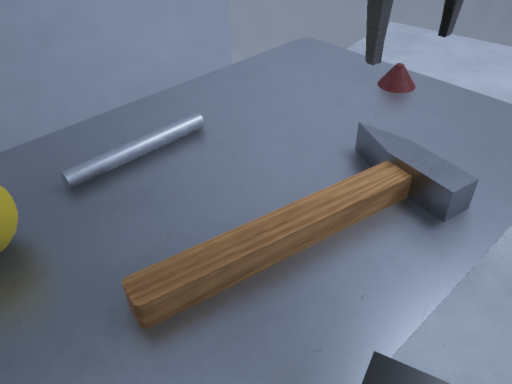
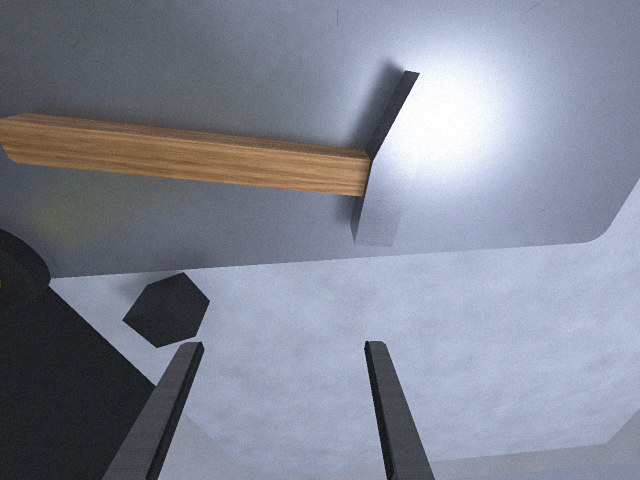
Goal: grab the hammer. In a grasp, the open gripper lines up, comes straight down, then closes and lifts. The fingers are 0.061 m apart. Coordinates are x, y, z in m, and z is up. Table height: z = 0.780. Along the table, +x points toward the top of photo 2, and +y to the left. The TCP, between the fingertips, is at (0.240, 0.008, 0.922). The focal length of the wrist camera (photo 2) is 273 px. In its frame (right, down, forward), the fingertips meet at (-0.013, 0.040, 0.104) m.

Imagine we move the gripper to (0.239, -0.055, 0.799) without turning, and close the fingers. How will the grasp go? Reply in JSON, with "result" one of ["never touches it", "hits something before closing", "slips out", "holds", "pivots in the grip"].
{"result": "holds"}
